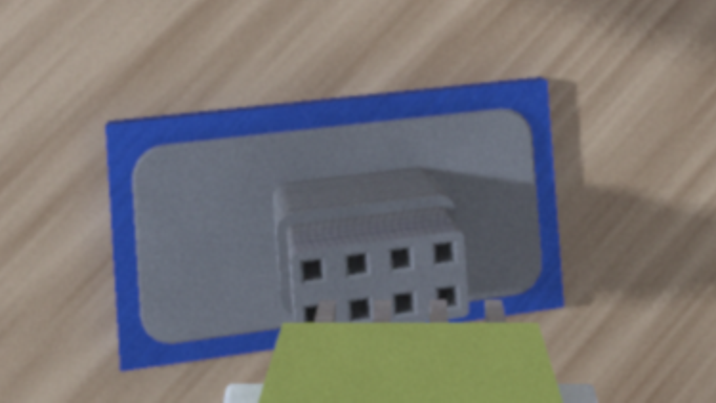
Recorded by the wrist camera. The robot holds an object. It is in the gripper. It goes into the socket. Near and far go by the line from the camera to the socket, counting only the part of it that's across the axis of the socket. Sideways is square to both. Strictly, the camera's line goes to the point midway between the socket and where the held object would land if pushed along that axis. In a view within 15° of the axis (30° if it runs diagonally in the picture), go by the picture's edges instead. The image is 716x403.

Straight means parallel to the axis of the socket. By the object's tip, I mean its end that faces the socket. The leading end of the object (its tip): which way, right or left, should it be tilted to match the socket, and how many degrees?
Left, 9.4°
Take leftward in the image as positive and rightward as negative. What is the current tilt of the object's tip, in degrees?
-9.4°
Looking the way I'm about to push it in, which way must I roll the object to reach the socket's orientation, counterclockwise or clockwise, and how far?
Counterclockwise, 4.1°.
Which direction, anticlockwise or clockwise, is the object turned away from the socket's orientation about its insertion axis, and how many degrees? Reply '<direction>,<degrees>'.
clockwise,4.1
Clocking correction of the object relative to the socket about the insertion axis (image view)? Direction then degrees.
CCW 4.1 deg
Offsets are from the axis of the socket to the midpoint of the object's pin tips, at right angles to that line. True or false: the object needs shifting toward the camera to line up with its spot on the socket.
False
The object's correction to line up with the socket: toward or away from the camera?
Away
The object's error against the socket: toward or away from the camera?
Toward
